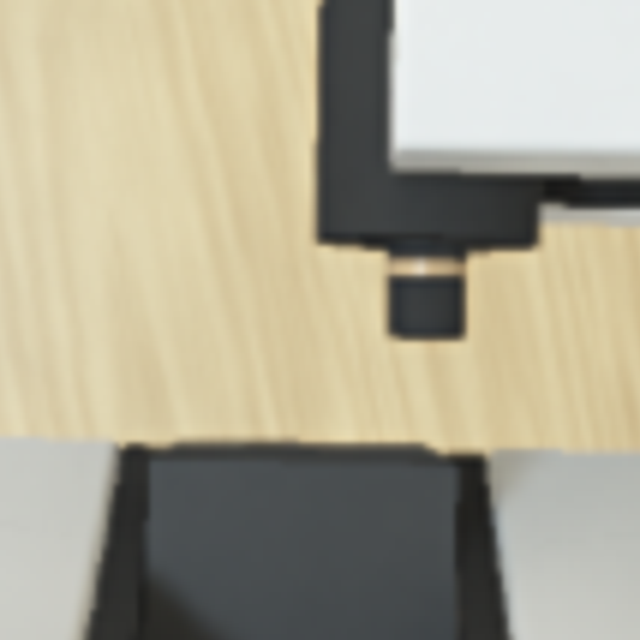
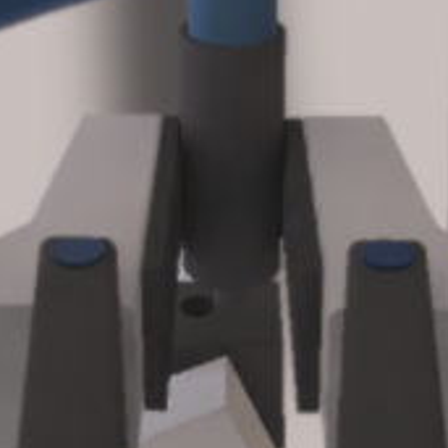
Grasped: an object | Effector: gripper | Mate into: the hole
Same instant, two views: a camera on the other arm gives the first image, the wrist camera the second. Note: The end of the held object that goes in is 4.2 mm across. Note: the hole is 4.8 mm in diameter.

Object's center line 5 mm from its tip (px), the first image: (427, 242)
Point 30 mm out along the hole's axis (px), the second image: (189, 88)
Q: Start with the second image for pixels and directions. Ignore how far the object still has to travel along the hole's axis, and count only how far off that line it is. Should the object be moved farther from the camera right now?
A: Yes
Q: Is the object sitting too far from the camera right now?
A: No
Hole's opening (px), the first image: (290, 445)
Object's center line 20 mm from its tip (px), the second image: (232, 146)
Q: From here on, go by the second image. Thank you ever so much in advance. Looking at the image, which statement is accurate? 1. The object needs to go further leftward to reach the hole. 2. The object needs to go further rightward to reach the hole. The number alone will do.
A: 1
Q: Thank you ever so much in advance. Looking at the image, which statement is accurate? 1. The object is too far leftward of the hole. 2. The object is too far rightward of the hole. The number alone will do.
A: 2
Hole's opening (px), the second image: (197, 306)
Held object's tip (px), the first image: (425, 338)
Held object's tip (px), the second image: (231, 298)
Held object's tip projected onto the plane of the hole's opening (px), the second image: (232, 337)
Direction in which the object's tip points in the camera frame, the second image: [0.01, 0.95, 0.30]
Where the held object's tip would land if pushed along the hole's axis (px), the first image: (423, 446)
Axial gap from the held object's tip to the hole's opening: 5.5 mm
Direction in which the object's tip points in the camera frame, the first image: [-0.02, 0.99, -0.12]
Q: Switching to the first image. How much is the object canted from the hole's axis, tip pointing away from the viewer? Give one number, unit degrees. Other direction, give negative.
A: -1
